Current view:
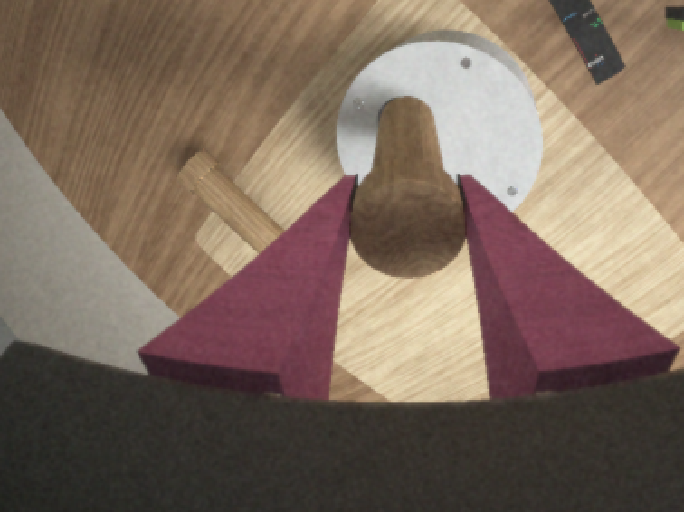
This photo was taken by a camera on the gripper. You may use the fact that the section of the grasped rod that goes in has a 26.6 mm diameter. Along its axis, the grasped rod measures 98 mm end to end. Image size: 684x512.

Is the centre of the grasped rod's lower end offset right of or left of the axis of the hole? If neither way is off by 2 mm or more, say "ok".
Right
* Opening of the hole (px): (402, 123)
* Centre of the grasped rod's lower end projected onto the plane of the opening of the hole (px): (409, 119)
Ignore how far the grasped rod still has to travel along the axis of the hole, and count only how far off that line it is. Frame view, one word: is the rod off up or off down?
up
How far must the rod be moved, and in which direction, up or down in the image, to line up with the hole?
2.2 mm down
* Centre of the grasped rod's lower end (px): (407, 122)
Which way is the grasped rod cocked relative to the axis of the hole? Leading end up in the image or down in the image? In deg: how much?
0.6° up
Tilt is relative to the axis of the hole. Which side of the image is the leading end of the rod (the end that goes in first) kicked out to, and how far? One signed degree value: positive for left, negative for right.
11.7°
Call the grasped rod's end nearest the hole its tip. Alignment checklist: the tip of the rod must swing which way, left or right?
right
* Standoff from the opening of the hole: 0.0052 m
